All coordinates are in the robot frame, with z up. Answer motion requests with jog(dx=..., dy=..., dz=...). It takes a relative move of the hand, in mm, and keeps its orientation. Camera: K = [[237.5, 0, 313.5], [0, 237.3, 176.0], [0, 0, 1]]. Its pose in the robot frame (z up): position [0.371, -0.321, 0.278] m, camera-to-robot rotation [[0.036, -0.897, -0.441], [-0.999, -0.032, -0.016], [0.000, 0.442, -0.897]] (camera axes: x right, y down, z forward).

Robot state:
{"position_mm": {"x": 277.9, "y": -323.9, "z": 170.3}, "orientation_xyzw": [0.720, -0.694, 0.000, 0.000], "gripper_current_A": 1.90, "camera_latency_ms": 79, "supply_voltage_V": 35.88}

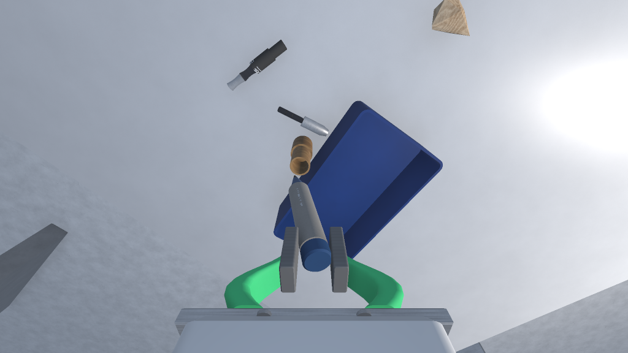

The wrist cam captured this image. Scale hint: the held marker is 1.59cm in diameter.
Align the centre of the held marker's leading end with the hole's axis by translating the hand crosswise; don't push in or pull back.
jog(dx=-1.2, dy=-3.2, dz=0.0)
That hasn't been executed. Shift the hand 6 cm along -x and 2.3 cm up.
jog(dx=-60.0, dy=0.0, dz=23.0)
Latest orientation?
[0.720, -0.694, 0.000, 0.000]
